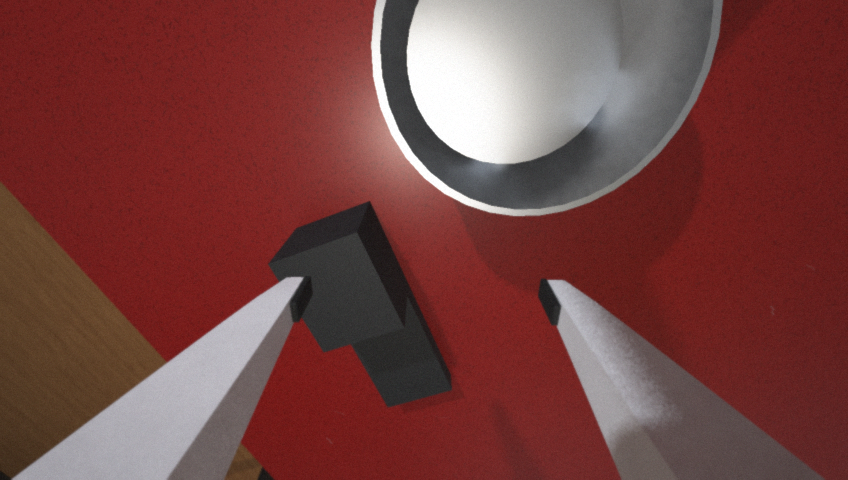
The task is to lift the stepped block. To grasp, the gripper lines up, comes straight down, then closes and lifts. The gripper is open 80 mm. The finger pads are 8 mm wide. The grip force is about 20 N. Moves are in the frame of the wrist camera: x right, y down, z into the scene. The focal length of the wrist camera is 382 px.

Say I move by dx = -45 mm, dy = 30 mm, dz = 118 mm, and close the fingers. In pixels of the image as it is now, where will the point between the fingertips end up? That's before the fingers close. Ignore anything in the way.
[357, 310]

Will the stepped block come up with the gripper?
Yes.

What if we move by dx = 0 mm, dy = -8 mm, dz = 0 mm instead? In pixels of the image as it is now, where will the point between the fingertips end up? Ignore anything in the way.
[425, 264]

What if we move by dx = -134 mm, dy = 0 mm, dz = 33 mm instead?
[119, 276]

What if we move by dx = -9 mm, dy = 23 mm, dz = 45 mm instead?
[405, 323]

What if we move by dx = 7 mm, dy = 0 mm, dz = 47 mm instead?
[440, 274]

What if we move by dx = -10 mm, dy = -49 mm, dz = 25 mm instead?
[401, 162]

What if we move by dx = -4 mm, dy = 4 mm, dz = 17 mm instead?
[416, 291]

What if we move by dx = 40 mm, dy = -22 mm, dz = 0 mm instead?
[539, 224]

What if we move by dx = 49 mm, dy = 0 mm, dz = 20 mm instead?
[546, 280]
